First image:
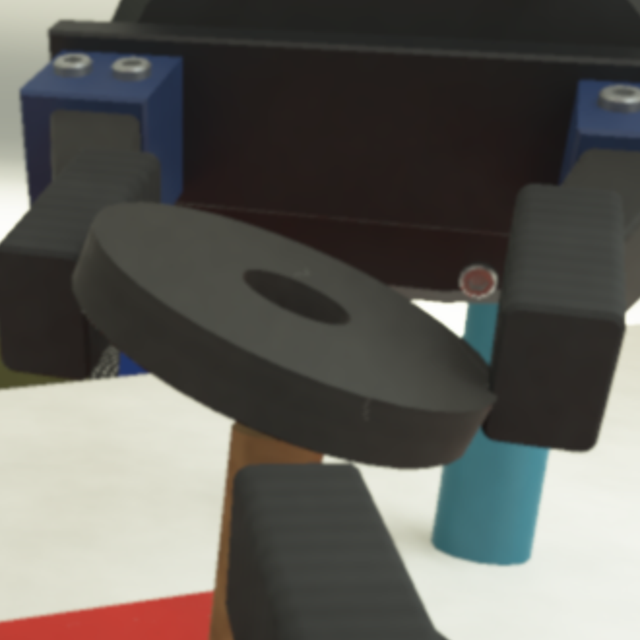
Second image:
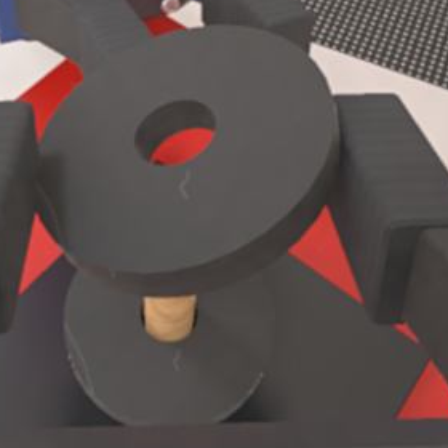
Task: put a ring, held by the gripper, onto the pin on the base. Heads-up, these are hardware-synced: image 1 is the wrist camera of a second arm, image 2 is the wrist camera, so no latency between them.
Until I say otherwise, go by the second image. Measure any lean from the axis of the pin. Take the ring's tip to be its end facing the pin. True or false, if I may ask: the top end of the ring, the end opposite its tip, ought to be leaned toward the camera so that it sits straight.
True

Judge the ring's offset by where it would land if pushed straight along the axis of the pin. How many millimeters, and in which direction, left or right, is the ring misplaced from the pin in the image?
1.6 mm, right

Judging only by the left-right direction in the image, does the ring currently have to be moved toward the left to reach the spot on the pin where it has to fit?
Yes

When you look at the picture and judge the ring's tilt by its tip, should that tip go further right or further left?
The tip should go further left.

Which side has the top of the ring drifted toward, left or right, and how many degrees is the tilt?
Left, 20°

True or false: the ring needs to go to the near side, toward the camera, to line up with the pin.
True

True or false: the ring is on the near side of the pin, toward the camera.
False
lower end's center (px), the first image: [270, 352]
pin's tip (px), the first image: [278, 430]
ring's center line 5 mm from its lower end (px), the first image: [291, 307]
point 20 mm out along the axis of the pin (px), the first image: [302, 228]
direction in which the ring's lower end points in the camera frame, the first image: [-0.34, 0.83, 0.45]
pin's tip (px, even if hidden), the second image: [175, 193]
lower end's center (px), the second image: [188, 160]
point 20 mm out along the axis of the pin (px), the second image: [179, 109]
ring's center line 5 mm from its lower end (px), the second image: [177, 137]
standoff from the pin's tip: 7.8 mm
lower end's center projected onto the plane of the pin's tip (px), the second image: [186, 189]
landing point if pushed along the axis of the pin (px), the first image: [261, 429]

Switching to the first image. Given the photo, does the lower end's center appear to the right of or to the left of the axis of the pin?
left

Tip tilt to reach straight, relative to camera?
10° toward the camera.

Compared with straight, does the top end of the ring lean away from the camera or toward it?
toward
